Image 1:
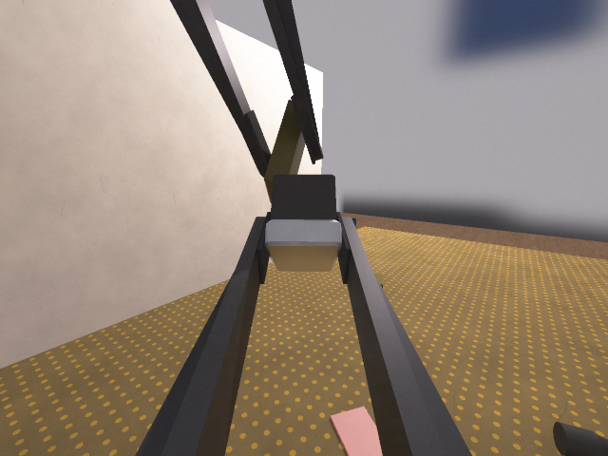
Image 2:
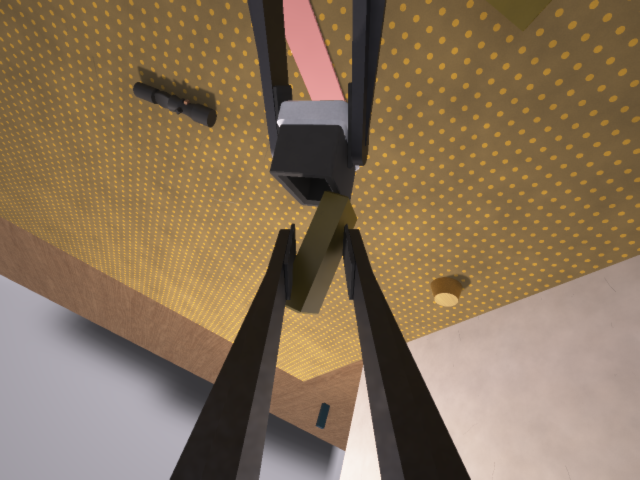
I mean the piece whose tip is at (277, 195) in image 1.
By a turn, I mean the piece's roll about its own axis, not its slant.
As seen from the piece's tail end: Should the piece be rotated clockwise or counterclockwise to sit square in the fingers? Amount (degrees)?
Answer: clockwise, 16°

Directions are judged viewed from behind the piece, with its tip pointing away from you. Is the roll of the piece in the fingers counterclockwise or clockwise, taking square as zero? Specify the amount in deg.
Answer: counterclockwise, 16°
